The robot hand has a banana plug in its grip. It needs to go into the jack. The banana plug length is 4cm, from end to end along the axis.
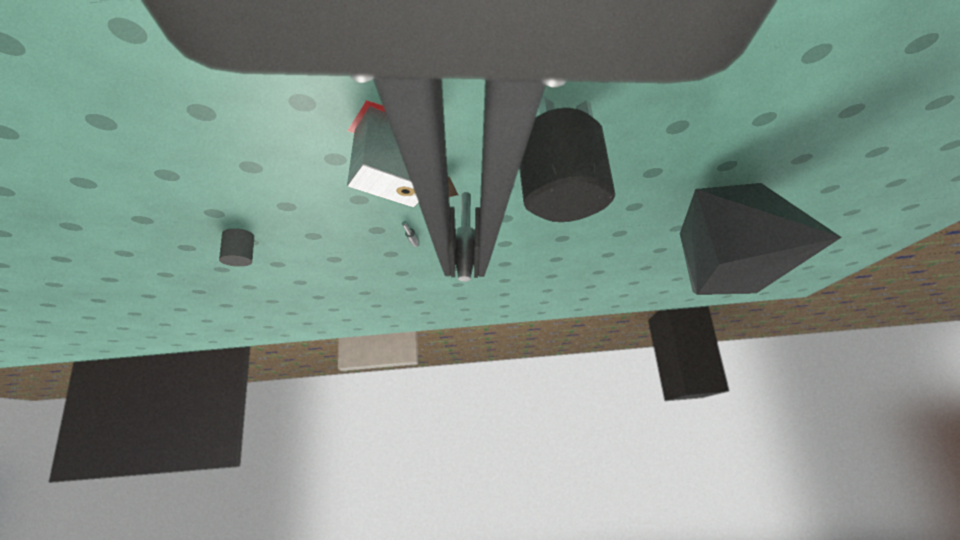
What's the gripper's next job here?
Move the banana plug 27.9 mm to the left and 31.0 mm further from the camera. Then slide it straight in.

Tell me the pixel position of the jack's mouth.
(405, 191)

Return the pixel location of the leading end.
(466, 193)

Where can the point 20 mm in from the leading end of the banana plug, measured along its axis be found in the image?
(465, 234)

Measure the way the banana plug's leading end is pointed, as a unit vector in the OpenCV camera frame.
[0.01, -0.92, 0.40]

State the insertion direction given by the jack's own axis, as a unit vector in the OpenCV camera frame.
[0.01, -0.92, 0.40]

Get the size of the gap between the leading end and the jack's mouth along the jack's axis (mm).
18.4 mm

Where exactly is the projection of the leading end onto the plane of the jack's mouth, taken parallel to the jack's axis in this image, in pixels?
(467, 158)
